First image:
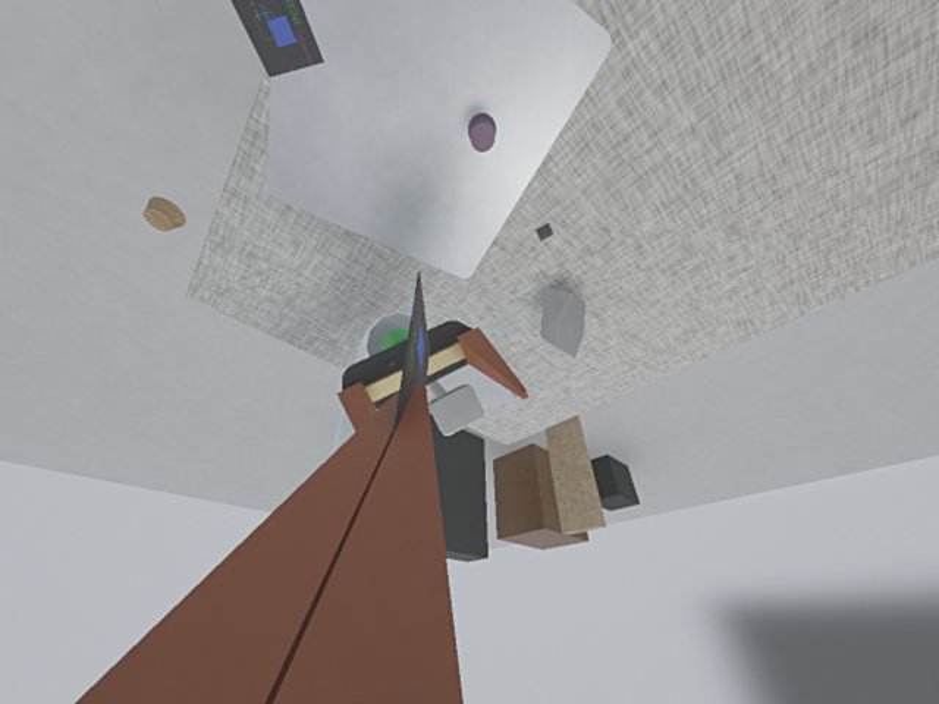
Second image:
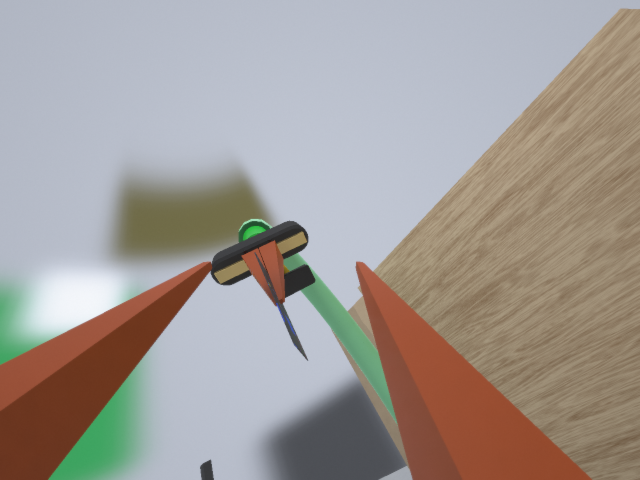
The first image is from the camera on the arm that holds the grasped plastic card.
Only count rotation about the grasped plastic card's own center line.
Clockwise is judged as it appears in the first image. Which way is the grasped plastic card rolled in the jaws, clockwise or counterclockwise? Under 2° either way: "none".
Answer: none
